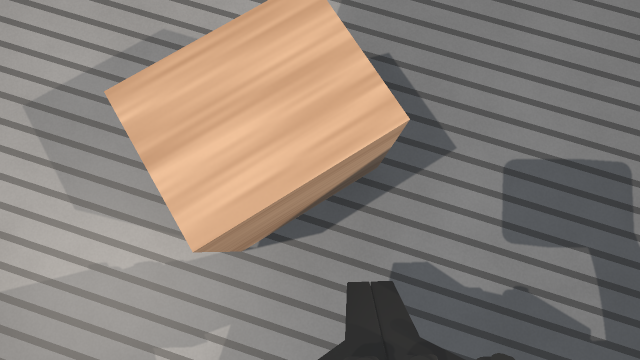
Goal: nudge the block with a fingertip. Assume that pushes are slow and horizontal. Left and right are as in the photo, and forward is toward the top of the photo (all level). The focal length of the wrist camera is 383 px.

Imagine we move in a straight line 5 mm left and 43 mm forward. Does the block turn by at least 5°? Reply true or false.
true
